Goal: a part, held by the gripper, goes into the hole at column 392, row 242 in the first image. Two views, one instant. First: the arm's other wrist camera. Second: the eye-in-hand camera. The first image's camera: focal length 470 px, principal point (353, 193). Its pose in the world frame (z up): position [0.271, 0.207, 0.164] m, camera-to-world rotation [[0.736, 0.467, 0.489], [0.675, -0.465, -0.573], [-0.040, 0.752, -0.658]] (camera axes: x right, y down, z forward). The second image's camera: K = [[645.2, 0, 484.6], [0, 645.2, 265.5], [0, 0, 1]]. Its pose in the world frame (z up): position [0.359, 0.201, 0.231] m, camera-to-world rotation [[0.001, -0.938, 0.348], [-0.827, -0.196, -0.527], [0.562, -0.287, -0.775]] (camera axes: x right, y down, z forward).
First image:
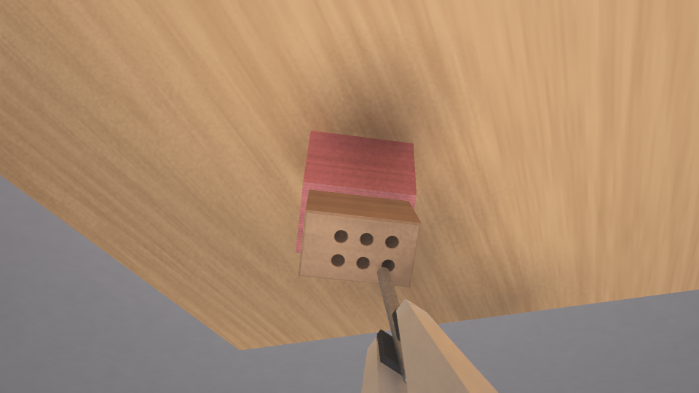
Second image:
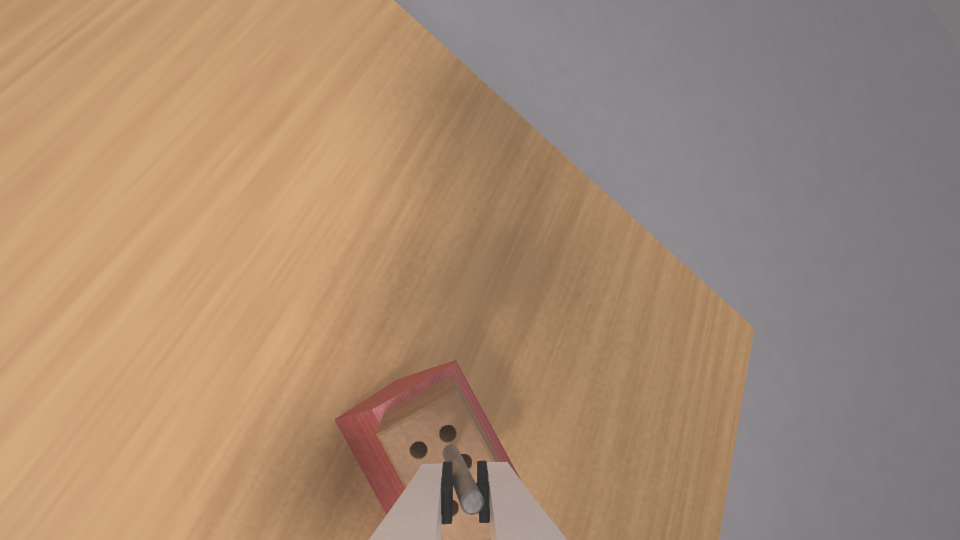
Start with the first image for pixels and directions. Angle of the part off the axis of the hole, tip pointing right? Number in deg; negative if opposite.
-1
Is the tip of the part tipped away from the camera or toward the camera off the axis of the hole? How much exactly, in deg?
toward, 5 degrees
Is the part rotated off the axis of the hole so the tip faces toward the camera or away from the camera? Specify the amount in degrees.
toward, 5 degrees
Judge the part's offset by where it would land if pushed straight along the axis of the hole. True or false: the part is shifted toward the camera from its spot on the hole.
False
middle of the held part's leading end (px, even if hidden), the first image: (382, 272)
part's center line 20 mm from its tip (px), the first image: (391, 304)
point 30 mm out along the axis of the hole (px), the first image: (403, 277)
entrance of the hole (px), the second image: (418, 450)
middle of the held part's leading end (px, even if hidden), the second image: (450, 452)
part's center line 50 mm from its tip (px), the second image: (470, 499)
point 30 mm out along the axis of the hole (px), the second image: (415, 483)
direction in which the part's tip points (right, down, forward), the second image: [-0.13, 0.10, 0.99]
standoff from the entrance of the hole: 8.6 mm
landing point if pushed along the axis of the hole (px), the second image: (449, 444)
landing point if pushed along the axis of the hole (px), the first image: (380, 262)
